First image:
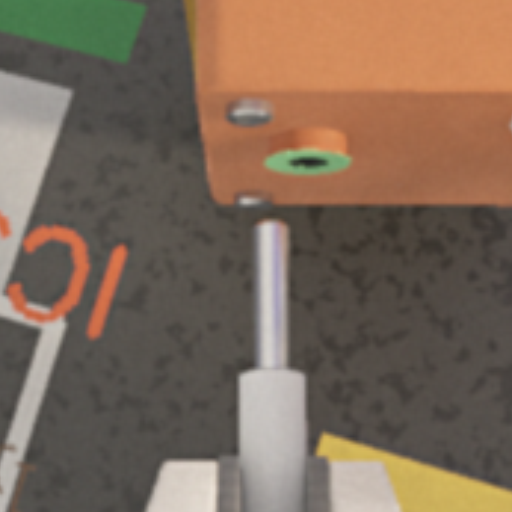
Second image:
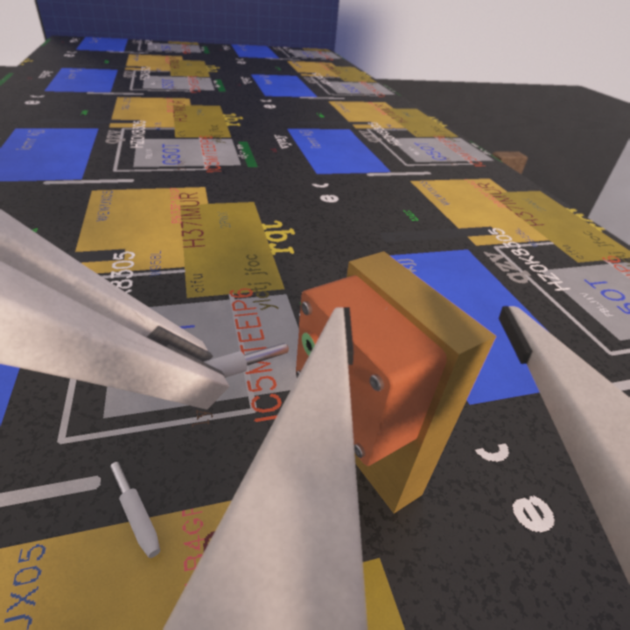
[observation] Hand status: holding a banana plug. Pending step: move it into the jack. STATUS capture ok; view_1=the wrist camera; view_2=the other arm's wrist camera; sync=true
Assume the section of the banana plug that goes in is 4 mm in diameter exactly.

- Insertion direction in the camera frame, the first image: [-0.01, -1.00, 0.04]
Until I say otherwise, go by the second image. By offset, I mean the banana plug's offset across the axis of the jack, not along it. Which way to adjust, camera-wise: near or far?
Near.
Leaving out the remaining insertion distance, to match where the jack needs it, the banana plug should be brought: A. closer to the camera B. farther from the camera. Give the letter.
A
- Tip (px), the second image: [286, 347]
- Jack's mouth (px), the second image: [308, 345]
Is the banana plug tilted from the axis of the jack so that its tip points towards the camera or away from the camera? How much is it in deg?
Away, 4°
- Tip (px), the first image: [270, 224]
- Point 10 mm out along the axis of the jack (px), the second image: [285, 354]
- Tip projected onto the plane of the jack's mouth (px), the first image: [270, 166]
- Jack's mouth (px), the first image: [308, 162]
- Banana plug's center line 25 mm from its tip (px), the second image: [223, 367]
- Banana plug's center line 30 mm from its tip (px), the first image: [273, 483]
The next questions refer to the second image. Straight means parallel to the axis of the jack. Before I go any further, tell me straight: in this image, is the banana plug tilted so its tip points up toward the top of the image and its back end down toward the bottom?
No
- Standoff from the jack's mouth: 7 mm
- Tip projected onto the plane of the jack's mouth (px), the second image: [302, 341]
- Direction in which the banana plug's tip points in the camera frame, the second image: [0.83, -0.23, 0.51]
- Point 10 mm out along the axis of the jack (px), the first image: [309, 247]
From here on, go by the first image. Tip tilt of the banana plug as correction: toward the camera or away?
As correction, the tip should be tilted 5° toward the camera.
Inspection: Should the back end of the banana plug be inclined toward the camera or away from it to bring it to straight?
The back end should be inclined 5° away from the camera.
